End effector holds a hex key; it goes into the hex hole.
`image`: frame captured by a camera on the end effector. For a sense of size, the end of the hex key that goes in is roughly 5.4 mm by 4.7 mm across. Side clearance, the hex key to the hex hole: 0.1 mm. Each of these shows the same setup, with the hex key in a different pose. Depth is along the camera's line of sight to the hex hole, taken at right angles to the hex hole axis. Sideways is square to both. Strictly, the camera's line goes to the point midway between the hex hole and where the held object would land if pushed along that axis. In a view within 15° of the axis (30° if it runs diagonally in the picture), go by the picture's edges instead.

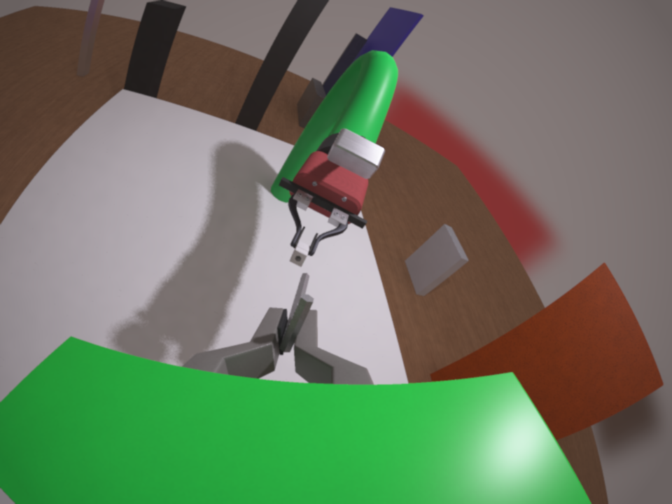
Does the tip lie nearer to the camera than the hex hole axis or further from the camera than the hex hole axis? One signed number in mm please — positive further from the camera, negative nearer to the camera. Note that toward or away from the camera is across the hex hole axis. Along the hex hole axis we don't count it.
-17.5
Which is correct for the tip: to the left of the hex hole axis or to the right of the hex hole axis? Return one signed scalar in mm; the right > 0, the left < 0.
8.5
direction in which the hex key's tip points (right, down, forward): [0.02, -0.31, 0.95]

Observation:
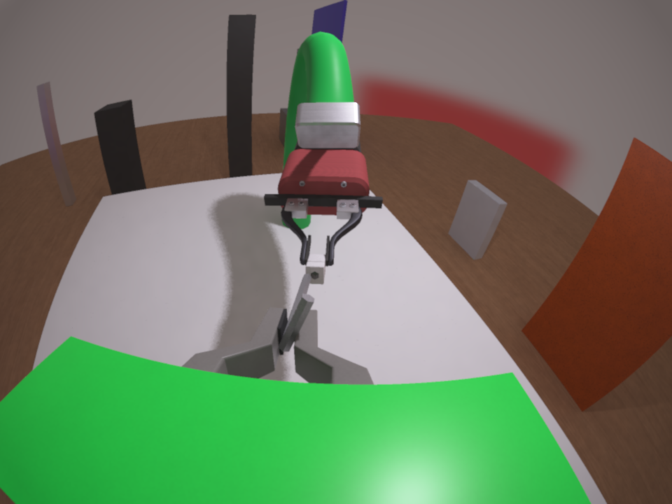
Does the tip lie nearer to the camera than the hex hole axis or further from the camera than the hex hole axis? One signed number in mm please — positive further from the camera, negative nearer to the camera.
1.2
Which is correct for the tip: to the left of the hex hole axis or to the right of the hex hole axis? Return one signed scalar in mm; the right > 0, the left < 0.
-4.3
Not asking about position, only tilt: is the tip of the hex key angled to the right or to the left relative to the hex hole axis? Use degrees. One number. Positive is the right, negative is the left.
1
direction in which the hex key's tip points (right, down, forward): [0.04, -0.29, 0.96]

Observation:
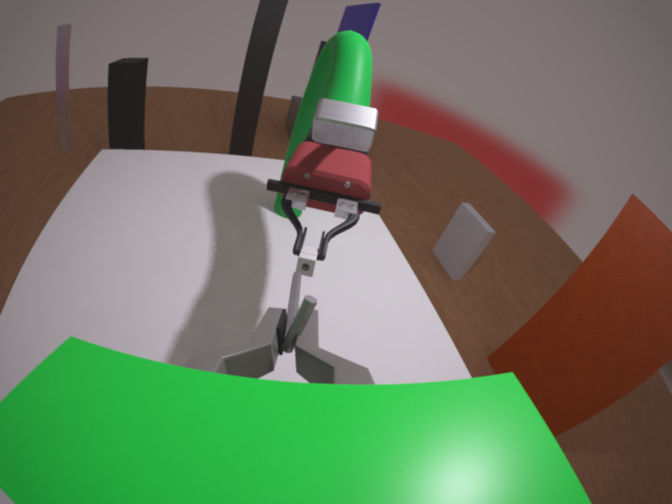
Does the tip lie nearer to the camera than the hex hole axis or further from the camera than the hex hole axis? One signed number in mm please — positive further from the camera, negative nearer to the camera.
3.0
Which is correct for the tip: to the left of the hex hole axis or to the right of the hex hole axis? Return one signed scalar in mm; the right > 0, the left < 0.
-3.5
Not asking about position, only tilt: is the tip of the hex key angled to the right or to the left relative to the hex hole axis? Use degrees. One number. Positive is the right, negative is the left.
-5
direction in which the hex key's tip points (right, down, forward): [-0.07, -0.33, 0.94]

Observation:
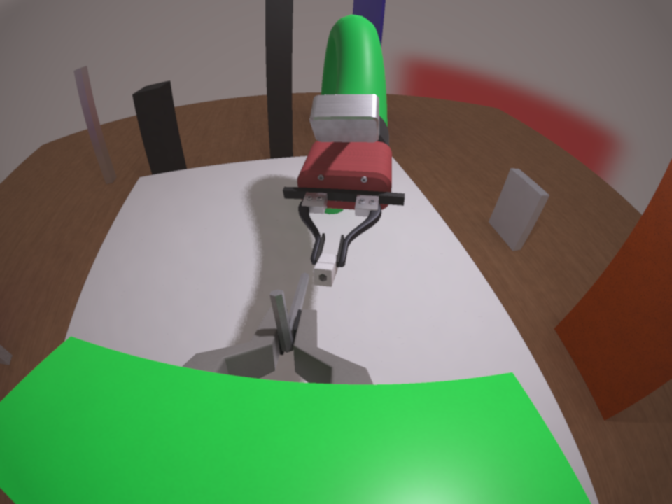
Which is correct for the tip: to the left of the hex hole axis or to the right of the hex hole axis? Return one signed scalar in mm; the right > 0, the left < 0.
-9.9
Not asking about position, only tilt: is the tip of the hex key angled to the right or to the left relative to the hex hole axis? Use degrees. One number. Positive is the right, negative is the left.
-6
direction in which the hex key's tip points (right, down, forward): [0.02, -0.31, 0.95]
